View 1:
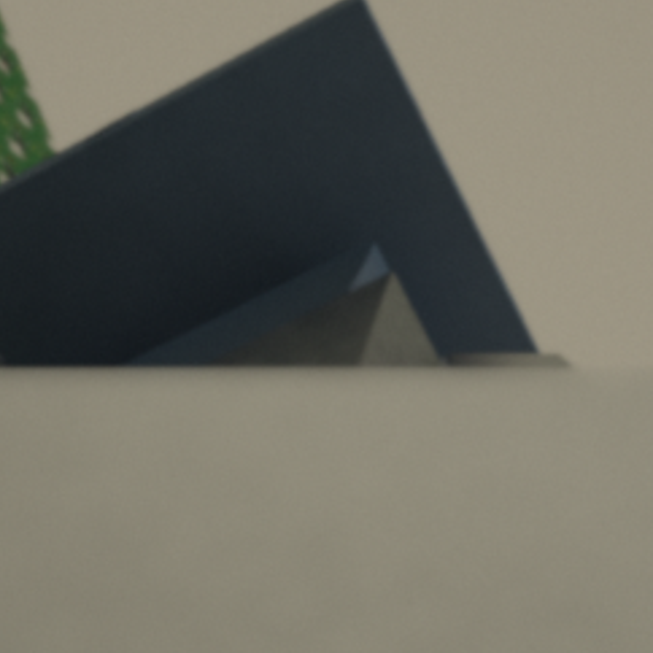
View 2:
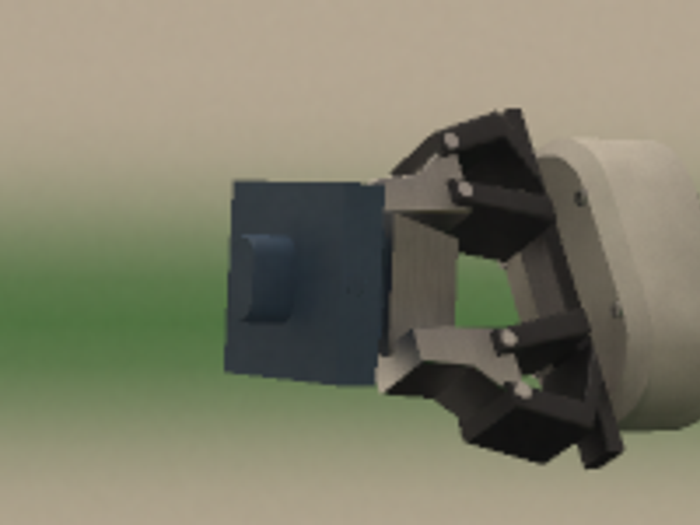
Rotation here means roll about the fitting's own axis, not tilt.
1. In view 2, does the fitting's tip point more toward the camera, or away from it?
Toward
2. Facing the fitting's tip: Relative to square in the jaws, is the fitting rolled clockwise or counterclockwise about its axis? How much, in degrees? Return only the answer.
Clockwise, 27.5°
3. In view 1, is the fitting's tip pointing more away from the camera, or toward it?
Away
